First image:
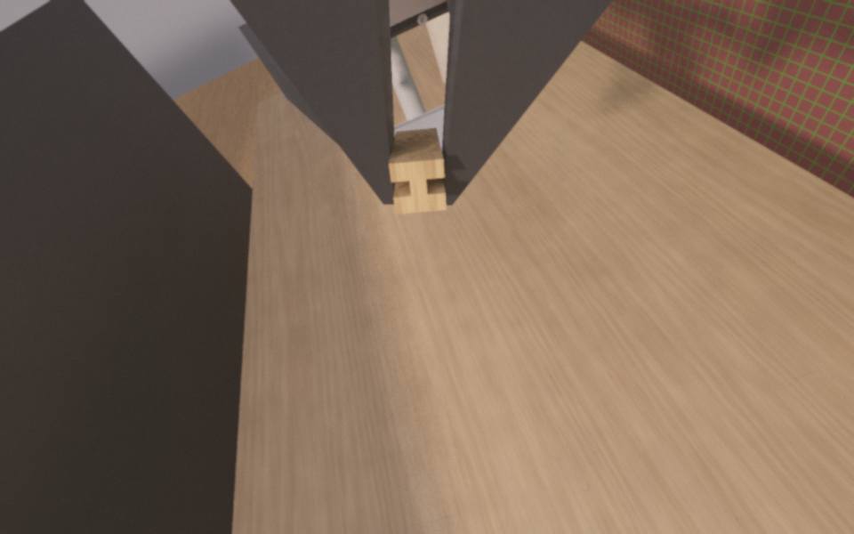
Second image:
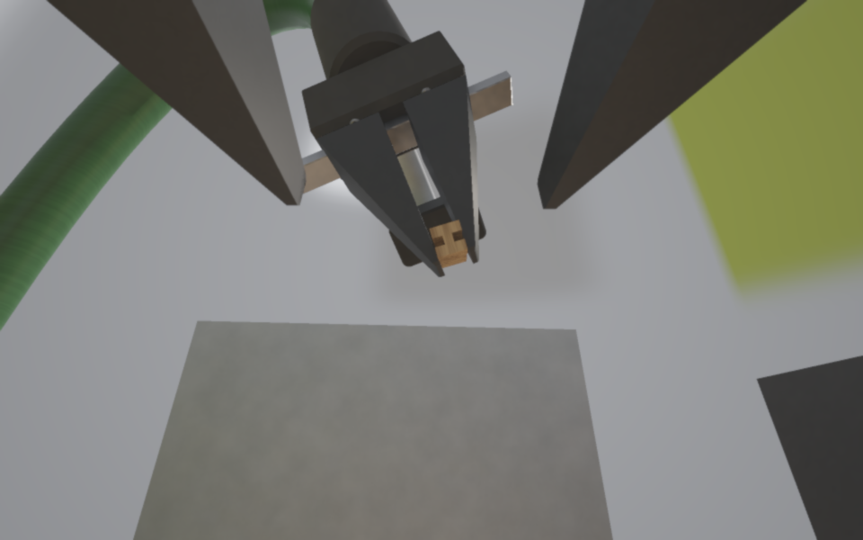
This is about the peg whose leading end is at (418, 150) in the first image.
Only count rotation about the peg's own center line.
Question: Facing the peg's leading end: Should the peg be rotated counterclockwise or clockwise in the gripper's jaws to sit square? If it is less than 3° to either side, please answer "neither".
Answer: Counterclockwise
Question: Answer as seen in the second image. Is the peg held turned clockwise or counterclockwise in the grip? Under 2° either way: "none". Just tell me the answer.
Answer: Clockwise
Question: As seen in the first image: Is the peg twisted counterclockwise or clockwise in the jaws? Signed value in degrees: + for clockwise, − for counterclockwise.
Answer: -6
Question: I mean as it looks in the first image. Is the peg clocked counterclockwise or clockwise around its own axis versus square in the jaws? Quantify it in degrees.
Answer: Counterclockwise, 6°
